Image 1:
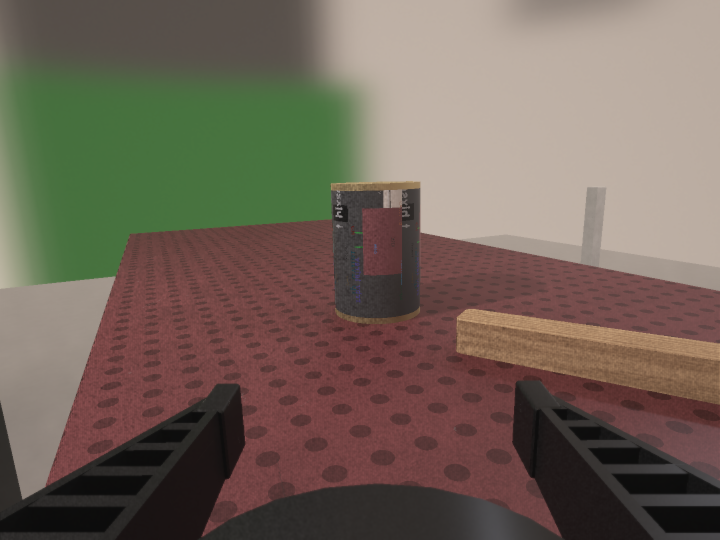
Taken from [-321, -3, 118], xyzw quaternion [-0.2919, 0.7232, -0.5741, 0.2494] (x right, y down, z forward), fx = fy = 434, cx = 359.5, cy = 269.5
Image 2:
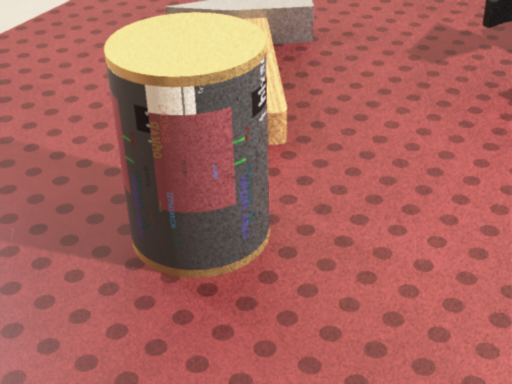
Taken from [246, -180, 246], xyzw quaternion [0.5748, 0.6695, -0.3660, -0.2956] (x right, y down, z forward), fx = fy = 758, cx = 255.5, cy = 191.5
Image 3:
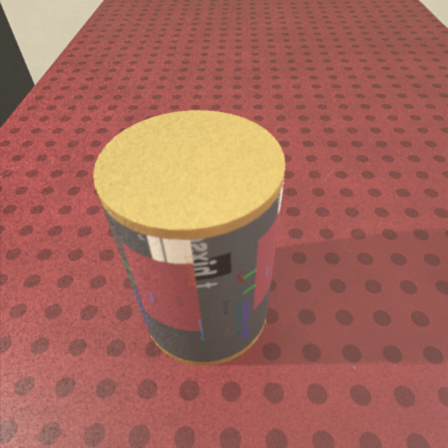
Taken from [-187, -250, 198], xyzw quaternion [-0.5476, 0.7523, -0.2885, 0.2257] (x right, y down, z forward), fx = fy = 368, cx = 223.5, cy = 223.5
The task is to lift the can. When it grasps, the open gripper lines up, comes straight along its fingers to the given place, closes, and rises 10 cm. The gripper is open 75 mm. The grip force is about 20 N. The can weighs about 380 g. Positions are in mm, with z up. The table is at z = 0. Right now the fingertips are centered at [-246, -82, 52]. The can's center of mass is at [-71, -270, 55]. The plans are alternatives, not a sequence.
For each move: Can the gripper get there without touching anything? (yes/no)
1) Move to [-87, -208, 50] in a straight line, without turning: yes
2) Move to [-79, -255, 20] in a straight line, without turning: no
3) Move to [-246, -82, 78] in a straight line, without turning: yes
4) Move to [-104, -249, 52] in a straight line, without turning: yes
